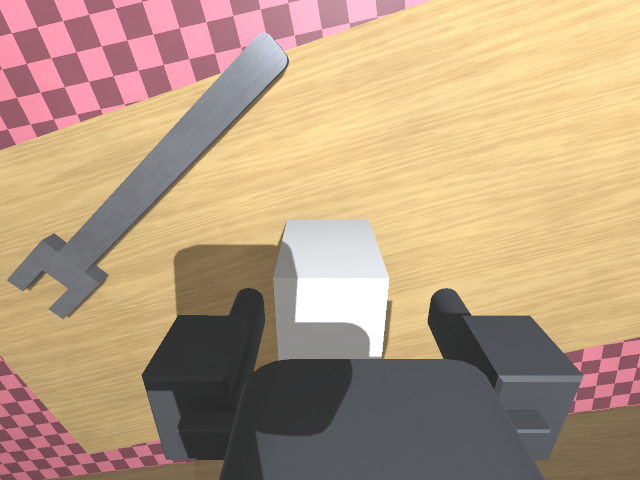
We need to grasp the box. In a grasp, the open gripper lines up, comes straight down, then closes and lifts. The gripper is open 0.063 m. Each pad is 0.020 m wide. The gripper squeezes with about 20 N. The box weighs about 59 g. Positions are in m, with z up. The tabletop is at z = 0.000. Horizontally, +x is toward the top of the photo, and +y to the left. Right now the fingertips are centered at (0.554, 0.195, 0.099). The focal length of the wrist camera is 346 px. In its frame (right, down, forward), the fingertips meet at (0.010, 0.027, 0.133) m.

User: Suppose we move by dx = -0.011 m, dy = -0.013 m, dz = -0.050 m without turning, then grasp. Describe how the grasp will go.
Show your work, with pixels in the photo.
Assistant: Open fingertips: (304, 270) and (423, 270)
Their height above the table: 0.049 m
Way in: a finger hits the box at (290, 278).
Answer: A finger hits the box on the way in.

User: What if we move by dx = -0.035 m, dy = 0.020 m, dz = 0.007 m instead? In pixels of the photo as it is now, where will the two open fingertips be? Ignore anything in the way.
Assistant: (219, 391) and (374, 391)

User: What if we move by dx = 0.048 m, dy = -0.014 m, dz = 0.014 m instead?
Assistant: (294, 200) and (512, 200)
